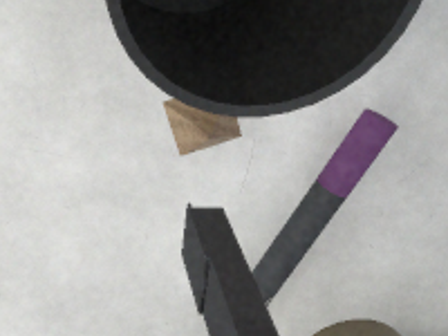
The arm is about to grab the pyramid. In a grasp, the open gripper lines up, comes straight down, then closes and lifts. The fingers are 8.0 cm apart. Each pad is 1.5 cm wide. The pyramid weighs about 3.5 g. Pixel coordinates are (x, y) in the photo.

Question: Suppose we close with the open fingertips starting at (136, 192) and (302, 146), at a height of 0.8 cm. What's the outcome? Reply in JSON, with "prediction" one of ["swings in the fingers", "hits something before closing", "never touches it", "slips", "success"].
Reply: {"prediction": "never touches it"}
